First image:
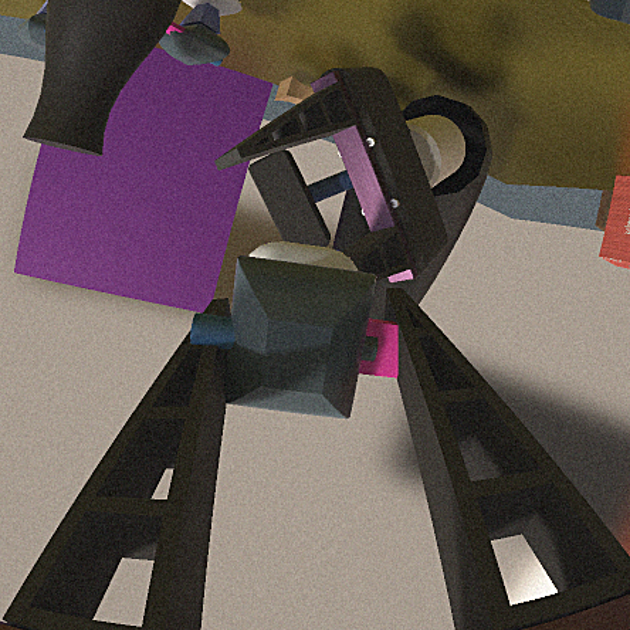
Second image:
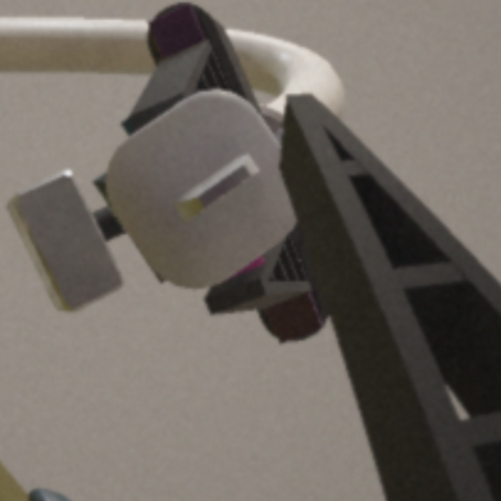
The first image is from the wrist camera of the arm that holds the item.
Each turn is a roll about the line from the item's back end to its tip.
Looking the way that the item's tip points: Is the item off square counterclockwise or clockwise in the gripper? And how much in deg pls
11.5 degrees clockwise
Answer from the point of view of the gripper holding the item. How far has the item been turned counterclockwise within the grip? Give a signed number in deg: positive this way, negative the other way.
-11.5
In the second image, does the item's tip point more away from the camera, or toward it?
Toward
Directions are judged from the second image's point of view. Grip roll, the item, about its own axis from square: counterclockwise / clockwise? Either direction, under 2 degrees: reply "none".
Counterclockwise
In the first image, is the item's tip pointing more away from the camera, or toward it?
Away
